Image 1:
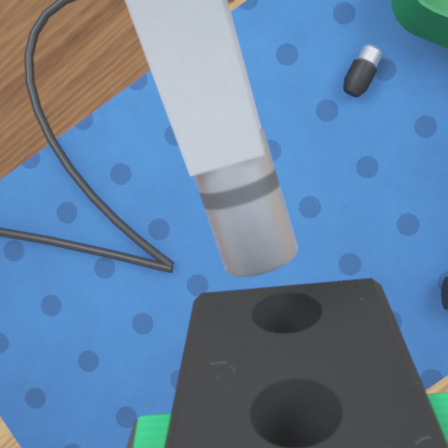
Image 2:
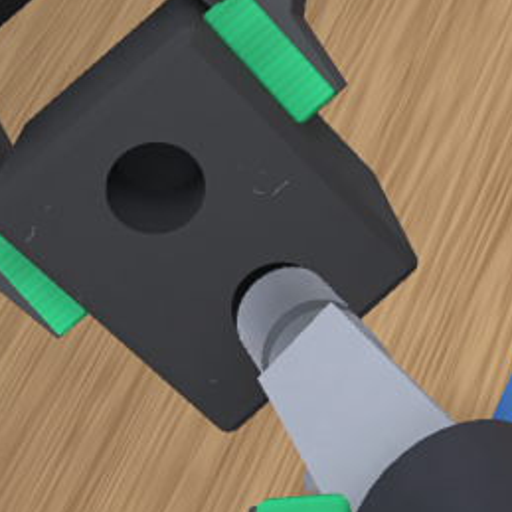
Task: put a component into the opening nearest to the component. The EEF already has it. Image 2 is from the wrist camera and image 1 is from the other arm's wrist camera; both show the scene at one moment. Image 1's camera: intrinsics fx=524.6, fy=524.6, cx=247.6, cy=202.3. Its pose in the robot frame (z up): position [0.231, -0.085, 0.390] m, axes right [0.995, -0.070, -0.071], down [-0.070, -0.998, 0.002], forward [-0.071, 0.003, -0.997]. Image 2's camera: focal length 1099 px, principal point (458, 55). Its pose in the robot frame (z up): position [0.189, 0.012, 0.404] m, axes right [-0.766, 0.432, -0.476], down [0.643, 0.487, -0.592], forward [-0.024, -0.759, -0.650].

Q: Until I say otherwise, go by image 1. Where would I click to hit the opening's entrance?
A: (286, 311)
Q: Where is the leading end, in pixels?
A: (262, 259)
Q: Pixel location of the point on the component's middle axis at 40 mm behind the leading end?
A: (191, 34)
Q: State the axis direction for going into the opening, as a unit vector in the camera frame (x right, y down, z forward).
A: [0.11, 0.92, 0.38]
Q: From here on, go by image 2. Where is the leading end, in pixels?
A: (284, 313)
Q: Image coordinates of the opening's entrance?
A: (278, 305)
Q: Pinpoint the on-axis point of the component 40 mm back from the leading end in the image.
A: (397, 457)
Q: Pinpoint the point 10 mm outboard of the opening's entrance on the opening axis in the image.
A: (283, 335)
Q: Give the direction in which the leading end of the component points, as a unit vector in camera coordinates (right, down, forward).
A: [-0.44, -0.17, 0.88]
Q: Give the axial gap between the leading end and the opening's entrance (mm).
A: 14 mm
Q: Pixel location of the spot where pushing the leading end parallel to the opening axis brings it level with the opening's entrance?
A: (276, 272)
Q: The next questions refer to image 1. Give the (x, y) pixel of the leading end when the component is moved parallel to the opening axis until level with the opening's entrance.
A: (269, 325)
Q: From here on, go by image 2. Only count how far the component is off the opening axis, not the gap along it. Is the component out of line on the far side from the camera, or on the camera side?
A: On the camera side, 5 mm.
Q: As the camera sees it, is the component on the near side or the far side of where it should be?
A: the near side
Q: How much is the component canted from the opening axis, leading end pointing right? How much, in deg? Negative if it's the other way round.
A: -13
